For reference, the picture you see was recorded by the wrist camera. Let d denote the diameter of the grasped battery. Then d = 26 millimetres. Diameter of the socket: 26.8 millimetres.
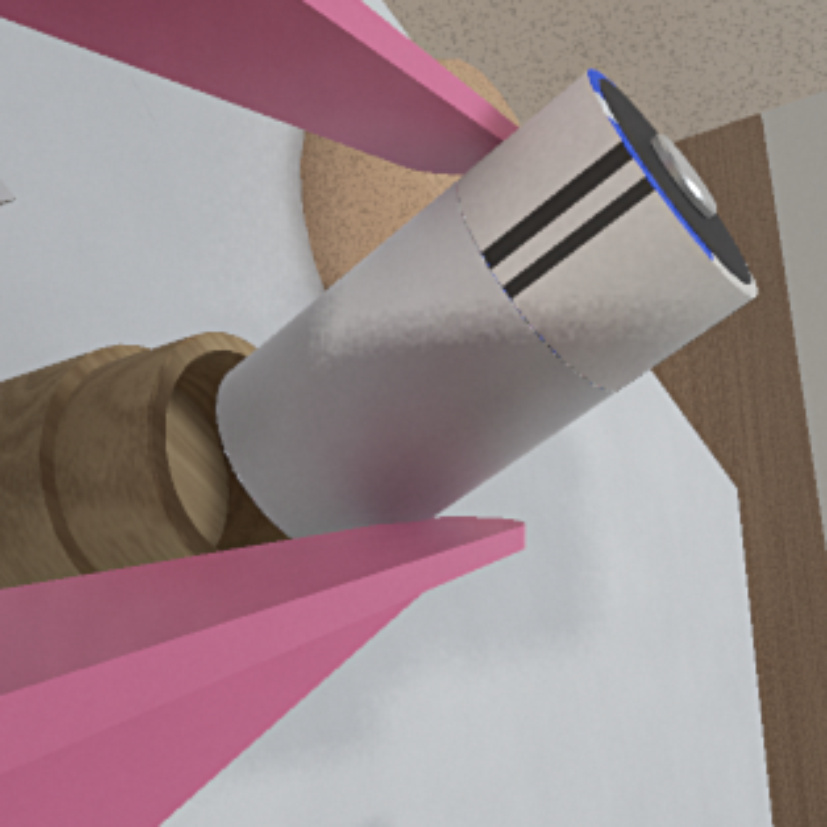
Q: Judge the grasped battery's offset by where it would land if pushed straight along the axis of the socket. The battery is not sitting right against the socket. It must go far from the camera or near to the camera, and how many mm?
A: Far from the camera, by 8.3 mm.
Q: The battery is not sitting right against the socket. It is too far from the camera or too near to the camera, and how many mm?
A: Too near to the camera, by 8.3 mm.
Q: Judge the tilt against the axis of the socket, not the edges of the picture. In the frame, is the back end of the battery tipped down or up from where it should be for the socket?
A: up
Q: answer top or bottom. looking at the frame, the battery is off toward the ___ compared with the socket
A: bottom
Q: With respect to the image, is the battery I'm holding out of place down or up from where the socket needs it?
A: down
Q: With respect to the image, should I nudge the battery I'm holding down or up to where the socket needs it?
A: up
